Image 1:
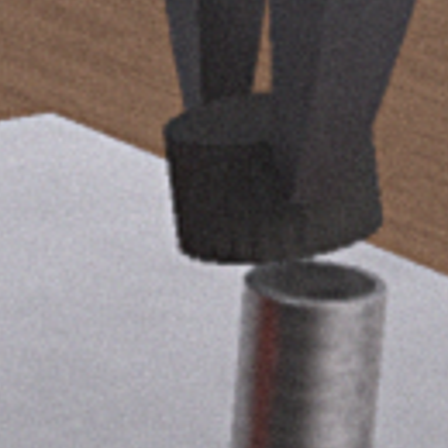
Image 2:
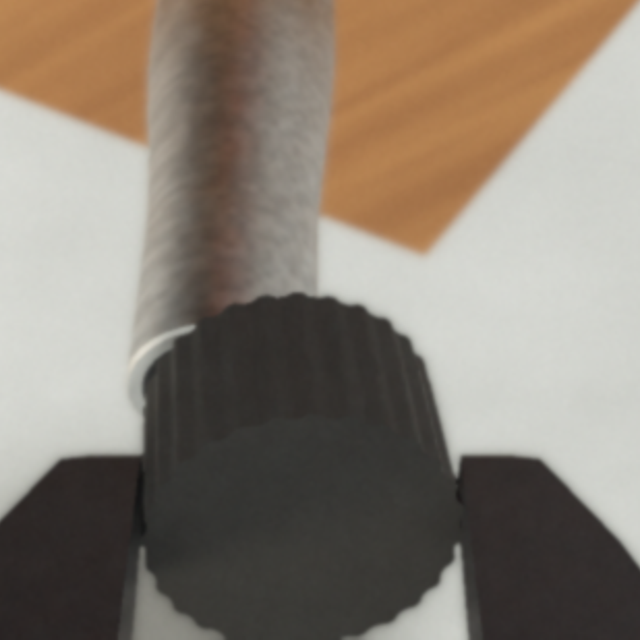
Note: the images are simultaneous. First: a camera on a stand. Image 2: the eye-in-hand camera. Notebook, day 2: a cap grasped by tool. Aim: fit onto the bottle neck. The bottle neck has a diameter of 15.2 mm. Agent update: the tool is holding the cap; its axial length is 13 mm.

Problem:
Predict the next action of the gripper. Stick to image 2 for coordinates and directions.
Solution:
Swing the cap's rear end 5 deg to the left and 10 deg further from the camera, pivoting on its leading end. Move the cap 5 mm to the left and 3 mm further from the camera. Then push it straight on.
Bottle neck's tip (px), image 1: (315, 280)
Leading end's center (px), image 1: (280, 233)
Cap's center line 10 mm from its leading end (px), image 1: (268, 142)
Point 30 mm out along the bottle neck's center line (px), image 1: (339, 1)
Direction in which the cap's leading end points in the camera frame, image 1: [0.15, 0.93, 0.33]
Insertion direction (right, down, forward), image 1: [-0.05, 0.93, 0.37]
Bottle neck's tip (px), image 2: (221, 391)
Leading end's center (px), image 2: (288, 409)
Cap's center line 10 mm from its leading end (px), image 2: (300, 506)
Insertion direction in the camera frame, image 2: [0.01, -0.65, 0.76]
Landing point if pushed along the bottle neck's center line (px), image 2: (289, 372)
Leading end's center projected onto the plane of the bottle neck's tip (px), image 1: (277, 265)
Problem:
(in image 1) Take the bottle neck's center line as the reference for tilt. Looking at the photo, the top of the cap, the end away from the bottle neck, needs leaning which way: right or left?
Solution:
right
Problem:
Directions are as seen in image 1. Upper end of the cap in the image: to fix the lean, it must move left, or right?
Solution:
right
